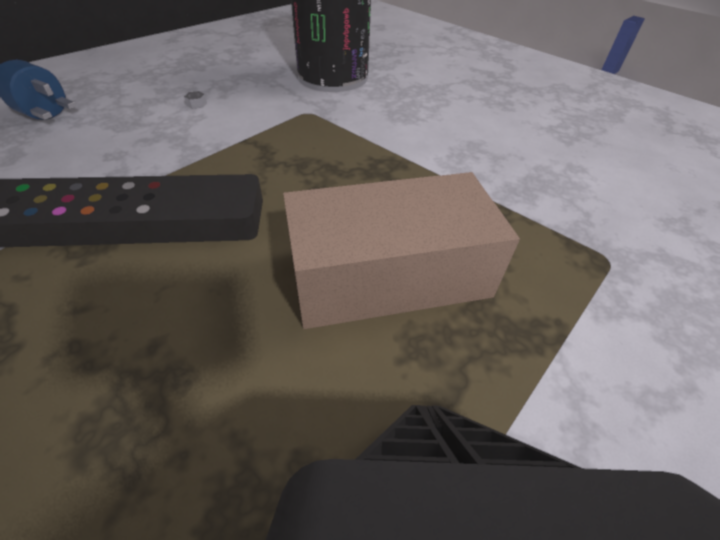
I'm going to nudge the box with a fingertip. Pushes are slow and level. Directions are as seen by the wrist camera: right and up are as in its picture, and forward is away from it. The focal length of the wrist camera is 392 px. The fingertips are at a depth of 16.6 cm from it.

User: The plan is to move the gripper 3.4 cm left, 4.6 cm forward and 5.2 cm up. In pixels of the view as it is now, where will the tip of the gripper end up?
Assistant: (349, 287)

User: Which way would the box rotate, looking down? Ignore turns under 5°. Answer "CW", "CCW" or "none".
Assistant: CW
